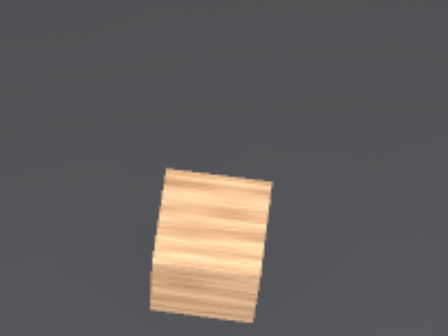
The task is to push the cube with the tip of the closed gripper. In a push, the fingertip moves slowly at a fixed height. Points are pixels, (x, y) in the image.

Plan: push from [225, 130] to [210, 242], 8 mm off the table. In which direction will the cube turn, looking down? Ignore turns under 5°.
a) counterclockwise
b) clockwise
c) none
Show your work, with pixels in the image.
In the image, it goes mostly down.
The center of mass is at [210, 246]. Projected to the push's height, it's at [208, 260].
The push's line passes through the center of mass.
Pushing down, through the center of mass, slides it with almost no turn.
Answer: c
